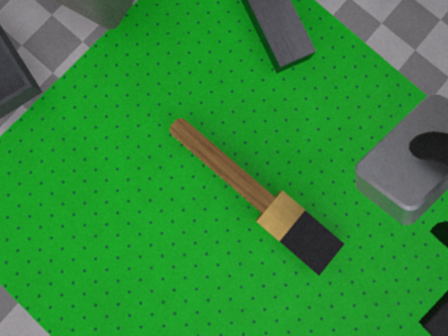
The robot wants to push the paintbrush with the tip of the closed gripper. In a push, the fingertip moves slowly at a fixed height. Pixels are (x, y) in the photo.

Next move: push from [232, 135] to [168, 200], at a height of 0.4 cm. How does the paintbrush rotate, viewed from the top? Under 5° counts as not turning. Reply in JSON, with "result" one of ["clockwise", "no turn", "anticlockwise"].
{"result": "anticlockwise"}
